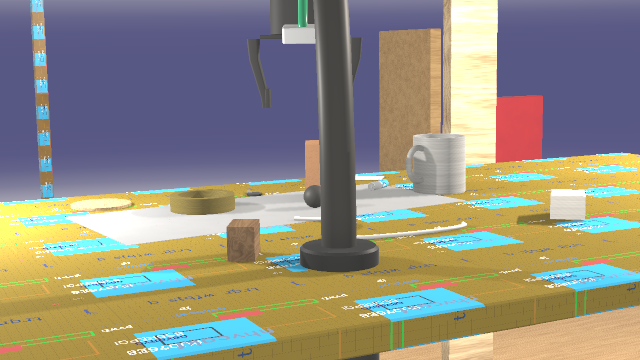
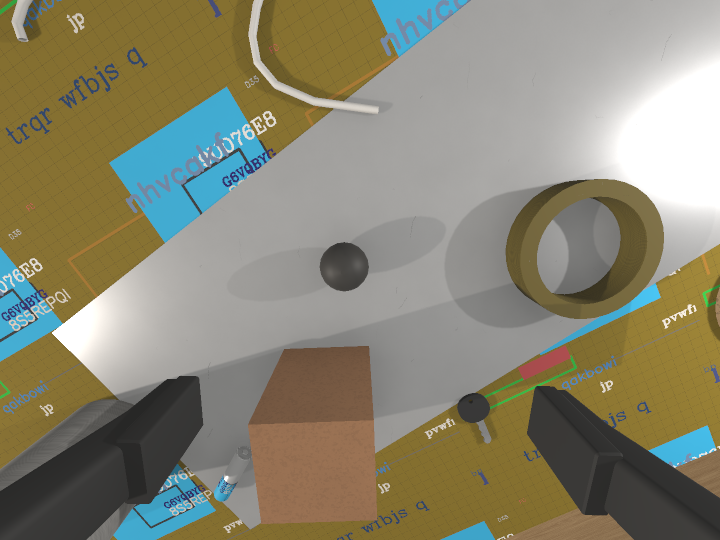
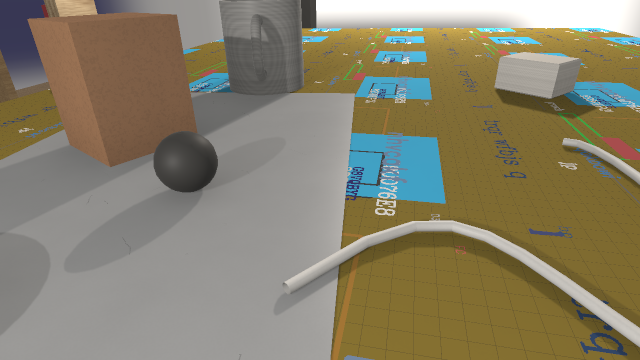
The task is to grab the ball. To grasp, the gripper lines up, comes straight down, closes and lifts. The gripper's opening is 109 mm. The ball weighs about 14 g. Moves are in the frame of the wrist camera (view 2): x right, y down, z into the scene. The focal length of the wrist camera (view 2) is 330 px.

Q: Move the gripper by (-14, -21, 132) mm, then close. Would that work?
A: No

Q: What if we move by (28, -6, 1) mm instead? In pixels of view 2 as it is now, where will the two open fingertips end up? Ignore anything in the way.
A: (287, 382) and (613, 391)

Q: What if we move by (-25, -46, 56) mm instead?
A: (206, 264) and (423, 271)

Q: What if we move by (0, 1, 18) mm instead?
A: (224, 385) and (505, 393)

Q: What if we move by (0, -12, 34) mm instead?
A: (239, 342) and (489, 349)

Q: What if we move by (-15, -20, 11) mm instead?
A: (176, 333) and (474, 342)

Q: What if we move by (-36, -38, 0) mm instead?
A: (94, 286) and (423, 297)

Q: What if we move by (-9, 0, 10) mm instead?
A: (189, 390) and (490, 398)

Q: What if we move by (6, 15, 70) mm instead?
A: (275, 377) and (475, 383)
